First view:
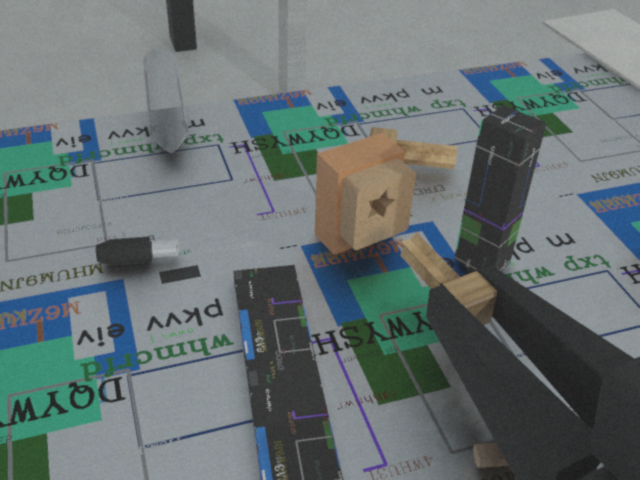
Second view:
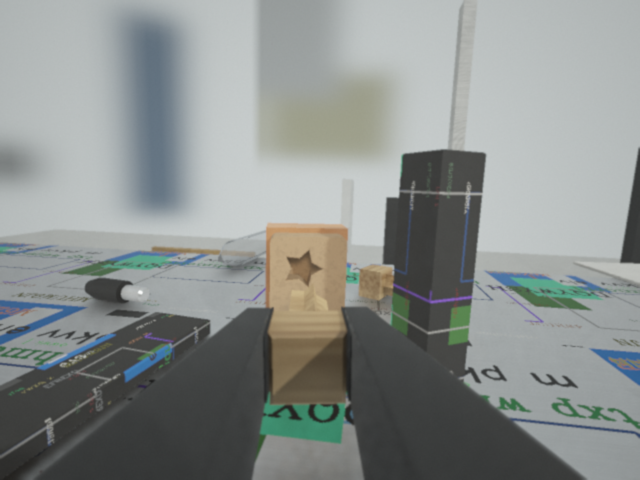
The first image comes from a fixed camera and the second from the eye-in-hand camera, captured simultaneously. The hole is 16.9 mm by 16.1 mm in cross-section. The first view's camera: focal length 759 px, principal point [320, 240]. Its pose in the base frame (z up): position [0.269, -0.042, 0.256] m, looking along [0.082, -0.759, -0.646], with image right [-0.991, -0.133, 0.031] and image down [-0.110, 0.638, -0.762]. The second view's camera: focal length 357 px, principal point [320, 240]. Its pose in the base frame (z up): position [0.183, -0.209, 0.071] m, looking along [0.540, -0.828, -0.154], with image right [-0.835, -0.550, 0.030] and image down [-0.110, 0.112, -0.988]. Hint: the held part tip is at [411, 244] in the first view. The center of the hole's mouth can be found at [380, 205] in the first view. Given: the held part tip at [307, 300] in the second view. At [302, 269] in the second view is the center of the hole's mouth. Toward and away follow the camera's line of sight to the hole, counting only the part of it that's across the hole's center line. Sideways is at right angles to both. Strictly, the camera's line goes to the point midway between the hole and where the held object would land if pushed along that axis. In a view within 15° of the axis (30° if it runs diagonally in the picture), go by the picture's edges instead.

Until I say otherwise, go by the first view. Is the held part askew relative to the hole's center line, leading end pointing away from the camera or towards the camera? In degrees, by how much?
Away, 3°
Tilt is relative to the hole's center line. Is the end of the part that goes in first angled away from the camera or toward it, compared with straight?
away
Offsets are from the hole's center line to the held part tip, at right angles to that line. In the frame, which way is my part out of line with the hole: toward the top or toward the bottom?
bottom
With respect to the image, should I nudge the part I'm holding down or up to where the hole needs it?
up
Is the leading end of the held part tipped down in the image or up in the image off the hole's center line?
Up
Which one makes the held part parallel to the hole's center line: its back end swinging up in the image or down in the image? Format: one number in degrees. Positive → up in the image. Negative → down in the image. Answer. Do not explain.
+3
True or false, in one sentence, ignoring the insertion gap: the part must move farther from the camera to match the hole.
False, it must not move farther from the camera.
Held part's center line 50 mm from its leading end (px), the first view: [476, 314]
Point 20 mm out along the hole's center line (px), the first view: [405, 229]
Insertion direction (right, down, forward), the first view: [-0.52, -0.56, 0.64]
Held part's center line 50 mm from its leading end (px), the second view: [307, 368]
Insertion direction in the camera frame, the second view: [-0.10, -0.16, 0.98]
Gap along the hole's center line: 25 mm
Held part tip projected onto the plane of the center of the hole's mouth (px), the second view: [303, 282]
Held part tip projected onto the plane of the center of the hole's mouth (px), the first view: [380, 215]
